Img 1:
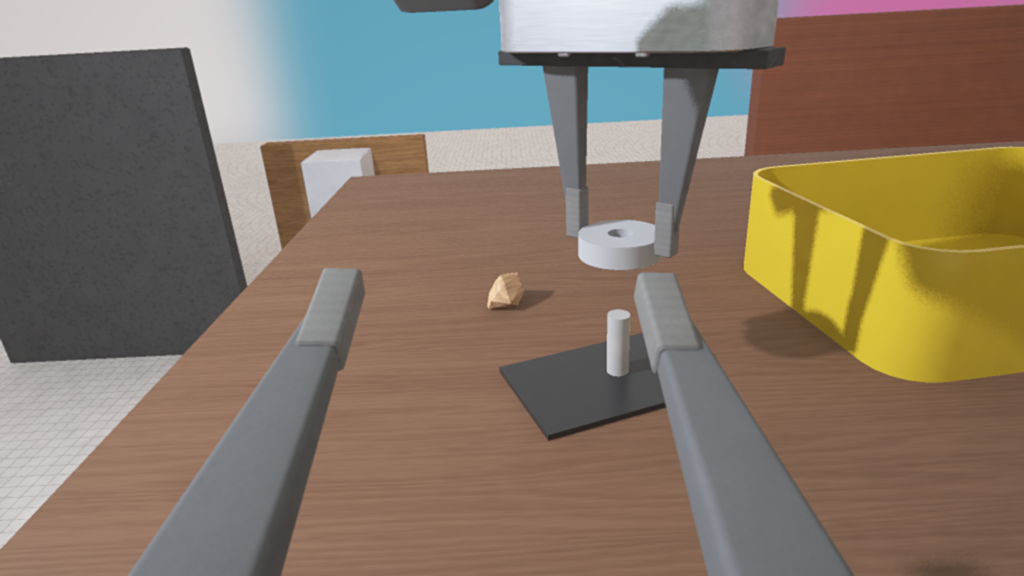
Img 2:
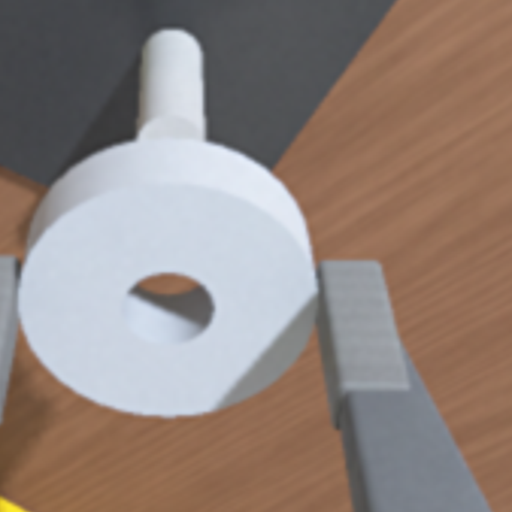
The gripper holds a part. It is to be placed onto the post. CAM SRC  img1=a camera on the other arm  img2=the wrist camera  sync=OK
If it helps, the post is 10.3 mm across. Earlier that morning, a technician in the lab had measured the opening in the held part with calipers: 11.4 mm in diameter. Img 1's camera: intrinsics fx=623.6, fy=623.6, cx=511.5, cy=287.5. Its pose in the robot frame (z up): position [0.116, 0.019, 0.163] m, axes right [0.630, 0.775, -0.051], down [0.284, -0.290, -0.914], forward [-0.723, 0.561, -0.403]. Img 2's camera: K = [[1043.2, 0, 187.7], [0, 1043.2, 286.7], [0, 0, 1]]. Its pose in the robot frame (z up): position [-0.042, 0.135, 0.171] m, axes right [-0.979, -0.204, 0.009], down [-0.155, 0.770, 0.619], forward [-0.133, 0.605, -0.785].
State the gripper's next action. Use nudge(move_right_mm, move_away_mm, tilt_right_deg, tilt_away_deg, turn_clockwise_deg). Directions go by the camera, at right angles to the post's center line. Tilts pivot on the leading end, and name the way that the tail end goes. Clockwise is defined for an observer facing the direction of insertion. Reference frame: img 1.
nudge(0.0, 0.3, 0, 0, 0)
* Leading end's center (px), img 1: (620, 254)
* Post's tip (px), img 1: (618, 314)
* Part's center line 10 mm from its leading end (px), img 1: (620, 233)
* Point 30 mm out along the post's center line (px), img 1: (620, 253)
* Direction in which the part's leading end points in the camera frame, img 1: [0.06, 0.91, 0.41]
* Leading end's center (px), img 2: (168, 260)
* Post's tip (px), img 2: (170, 145)
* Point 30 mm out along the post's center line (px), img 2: (170, 263)
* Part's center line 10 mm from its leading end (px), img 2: (168, 308)
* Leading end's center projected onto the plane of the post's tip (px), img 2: (169, 143)
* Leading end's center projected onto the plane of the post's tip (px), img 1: (618, 314)
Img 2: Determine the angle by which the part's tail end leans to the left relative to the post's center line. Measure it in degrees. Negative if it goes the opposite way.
0
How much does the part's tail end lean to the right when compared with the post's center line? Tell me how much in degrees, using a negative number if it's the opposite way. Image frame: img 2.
0
